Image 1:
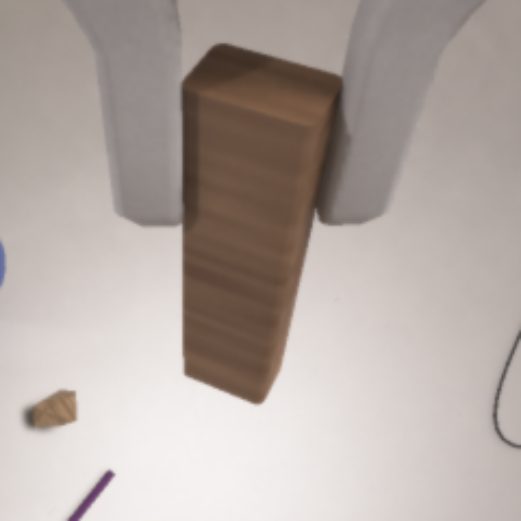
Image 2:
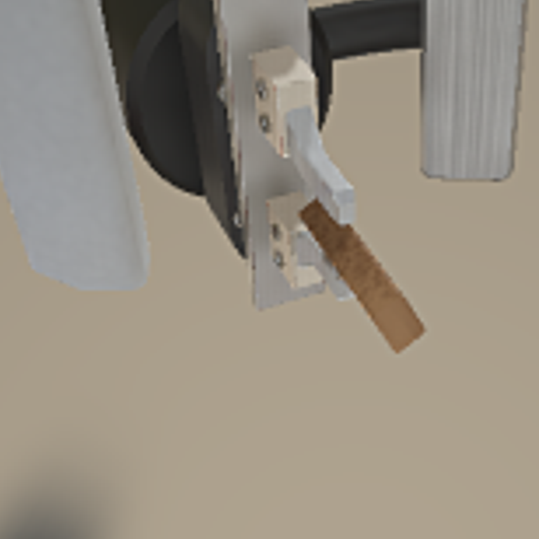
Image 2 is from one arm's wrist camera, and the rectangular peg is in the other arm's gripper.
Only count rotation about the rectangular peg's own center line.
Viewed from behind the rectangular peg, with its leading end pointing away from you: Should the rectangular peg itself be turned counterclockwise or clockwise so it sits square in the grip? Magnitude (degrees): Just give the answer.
Counterclockwise, 27 degrees
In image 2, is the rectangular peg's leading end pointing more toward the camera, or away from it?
Toward
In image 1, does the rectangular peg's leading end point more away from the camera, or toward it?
Away
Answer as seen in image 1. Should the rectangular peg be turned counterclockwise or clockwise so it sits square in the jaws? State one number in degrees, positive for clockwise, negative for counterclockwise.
-27
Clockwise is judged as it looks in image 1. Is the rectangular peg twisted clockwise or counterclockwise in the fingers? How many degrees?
Clockwise, 27 degrees
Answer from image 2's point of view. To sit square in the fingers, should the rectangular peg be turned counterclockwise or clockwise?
Clockwise
